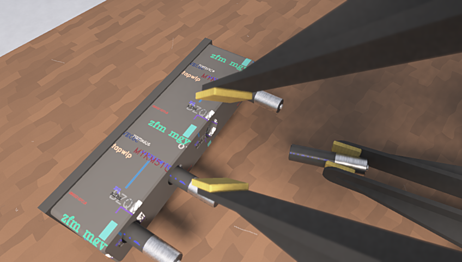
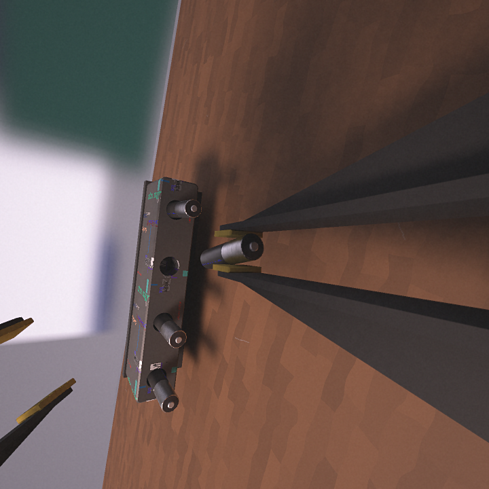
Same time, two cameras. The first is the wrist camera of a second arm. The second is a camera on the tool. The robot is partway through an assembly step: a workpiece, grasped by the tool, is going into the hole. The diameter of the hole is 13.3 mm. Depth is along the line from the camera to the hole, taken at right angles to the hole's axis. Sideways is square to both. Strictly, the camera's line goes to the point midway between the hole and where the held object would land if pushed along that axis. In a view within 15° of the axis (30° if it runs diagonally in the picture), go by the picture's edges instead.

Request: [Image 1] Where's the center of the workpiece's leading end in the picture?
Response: (290, 151)
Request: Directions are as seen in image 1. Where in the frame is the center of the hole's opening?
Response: (211, 128)
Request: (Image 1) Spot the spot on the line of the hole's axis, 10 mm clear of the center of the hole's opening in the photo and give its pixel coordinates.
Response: (224, 134)
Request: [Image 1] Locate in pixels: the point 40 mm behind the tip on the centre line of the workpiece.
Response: (358, 165)
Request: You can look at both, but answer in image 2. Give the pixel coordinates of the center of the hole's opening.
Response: (169, 266)
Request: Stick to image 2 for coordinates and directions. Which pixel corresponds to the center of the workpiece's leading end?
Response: (209, 259)
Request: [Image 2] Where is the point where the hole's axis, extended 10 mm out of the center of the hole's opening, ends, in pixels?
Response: (174, 268)
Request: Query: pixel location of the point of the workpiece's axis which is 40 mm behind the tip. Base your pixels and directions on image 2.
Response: (247, 248)
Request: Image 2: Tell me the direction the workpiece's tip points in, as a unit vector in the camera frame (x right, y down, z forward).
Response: [-0.49, 0.16, 0.86]
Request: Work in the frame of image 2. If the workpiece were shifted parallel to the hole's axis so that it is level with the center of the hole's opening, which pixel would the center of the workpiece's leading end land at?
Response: (177, 249)
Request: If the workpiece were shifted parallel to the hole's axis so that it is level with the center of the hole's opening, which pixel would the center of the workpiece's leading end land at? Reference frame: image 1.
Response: (221, 119)
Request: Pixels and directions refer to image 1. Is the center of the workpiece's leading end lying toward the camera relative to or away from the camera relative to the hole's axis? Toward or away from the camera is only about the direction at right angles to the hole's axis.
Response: away
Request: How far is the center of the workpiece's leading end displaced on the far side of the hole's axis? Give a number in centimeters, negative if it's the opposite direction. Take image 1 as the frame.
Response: 0.9
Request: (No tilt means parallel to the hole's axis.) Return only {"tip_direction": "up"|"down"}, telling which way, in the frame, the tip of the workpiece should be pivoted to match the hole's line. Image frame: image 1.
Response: {"tip_direction": "up"}
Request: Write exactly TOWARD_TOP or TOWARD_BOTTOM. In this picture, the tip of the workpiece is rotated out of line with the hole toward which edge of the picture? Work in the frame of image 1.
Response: TOWARD_BOTTOM
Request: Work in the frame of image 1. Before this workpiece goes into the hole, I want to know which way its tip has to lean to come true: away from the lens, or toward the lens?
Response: Away from the lens
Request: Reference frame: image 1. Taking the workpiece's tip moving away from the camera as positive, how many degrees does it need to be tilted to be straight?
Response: 2.2°
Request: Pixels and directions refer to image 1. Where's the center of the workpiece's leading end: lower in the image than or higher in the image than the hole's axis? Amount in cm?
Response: higher, 0.8 cm
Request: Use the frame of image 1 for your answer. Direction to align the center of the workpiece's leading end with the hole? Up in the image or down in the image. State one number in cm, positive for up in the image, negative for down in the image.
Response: -0.8
